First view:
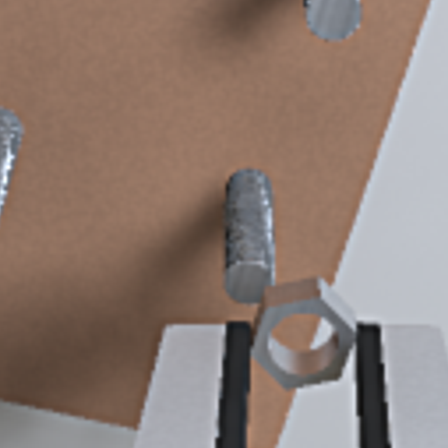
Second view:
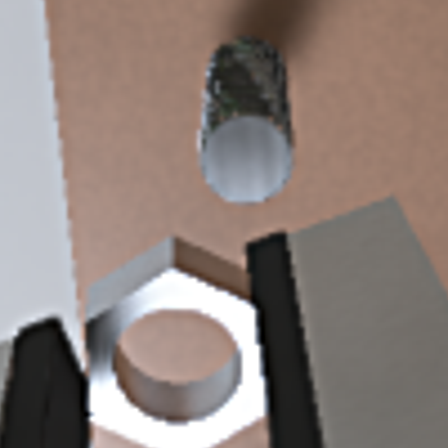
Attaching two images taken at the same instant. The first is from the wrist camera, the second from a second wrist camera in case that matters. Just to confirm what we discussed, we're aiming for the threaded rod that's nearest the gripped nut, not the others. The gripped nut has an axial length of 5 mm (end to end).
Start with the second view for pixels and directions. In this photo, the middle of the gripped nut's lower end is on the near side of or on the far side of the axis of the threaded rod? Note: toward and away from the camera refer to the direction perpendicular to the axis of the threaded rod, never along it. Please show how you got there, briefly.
The second view: leading end at (179, 325), threaded rod at (246, 159)
The first view: leading end at (301, 321), threaded rod at (249, 283)
Let g be the gap along the axis, d the offset away from the second view's camera, and s the offset to the right in the second view
s ≈ -3.3 mm
In the second view it looks 9.2 mm out along the axis: 0.27 g + 0.96 d + 0.05 s = 9.2
In the first view it looks 3.9 mm out along the axis: 0.51 g - 0.79 d - 0.35 s = 3.9
Solving: g = 14.3 mm, d = 5.7 mm
So: far side
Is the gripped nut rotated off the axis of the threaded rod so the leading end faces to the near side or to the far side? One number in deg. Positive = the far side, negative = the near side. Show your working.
Leading end at (179, 325)
10 mm back along its center line: (177, 408)
If it were straight, that would be at (172, 393)
The difference has a component of 15.2 px to the far side
At about 18.51 px/mm, that's 15.2 / 18.51 = 0.8 mm
Its back end leans asin(0.8 / 10) = 5° that way, so its leading end points to the near side
So: -5
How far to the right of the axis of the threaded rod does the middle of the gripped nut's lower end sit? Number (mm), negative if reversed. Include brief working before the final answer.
Leading end at (179, 325), threaded rod at (246, 159)
Gap along the axis ≈ 14.3 mm
Pushed straight on, it lands at (187, 246)
Its miss has a component of 53.8 px left
Scale that way ≈ 16.19 px/mm
Offset = 53.8 / 16.19 = 3.3 mm
So: -3.3
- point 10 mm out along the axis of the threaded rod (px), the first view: (249, 331)
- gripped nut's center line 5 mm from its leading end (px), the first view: (303, 343)
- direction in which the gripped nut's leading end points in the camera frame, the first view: [-0.01, -0.43, 0.90]
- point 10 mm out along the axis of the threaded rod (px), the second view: (245, 206)
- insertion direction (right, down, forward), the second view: [0.01, -0.23, 0.97]
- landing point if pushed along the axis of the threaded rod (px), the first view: (297, 252)
